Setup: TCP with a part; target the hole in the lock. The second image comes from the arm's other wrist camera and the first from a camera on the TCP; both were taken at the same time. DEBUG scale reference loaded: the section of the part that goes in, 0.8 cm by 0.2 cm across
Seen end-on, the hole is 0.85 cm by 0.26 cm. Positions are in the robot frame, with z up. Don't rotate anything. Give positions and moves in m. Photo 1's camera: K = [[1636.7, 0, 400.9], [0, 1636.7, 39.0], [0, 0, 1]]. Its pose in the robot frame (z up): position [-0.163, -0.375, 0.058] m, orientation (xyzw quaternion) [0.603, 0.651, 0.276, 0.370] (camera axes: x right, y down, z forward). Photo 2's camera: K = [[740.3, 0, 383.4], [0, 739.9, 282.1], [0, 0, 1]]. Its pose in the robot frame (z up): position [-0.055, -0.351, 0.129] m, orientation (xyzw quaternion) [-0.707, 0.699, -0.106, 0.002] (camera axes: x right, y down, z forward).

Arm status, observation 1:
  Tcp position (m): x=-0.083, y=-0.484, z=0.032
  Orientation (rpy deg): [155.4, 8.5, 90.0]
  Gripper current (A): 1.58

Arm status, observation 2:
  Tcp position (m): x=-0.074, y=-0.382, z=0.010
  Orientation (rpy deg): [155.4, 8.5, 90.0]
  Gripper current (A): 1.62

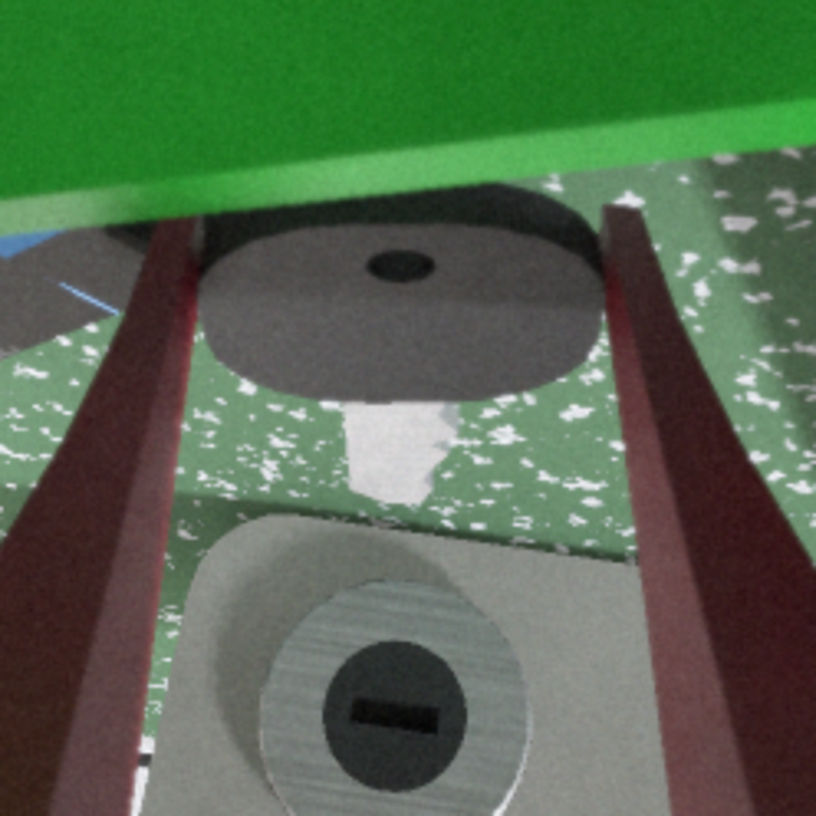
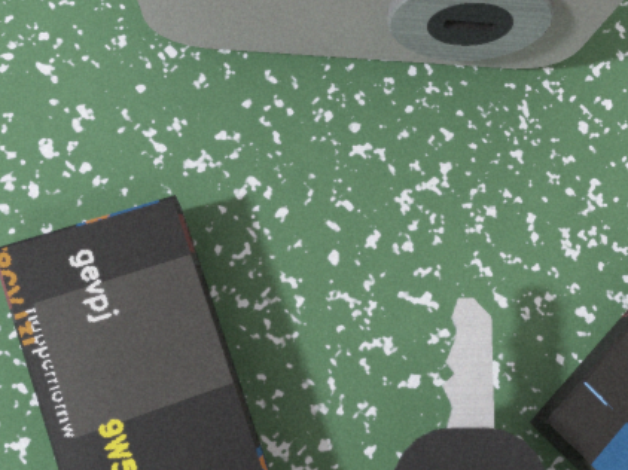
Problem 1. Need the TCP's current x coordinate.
-0.074 m
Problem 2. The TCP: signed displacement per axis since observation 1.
x=0.009, y=0.102, z=-0.022
